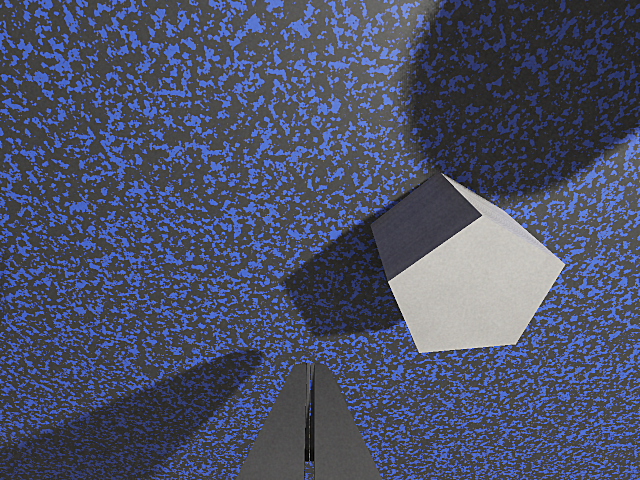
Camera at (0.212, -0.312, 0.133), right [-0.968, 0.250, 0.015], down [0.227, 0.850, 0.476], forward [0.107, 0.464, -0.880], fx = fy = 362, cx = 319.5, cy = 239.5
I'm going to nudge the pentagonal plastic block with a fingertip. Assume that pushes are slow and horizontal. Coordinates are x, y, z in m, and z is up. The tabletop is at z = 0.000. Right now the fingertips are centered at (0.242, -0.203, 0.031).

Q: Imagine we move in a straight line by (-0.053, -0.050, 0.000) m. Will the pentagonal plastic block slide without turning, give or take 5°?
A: No.

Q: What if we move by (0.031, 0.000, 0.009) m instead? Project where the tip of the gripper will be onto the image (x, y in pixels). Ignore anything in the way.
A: (233, 401)

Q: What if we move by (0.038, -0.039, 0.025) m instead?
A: (153, 368)
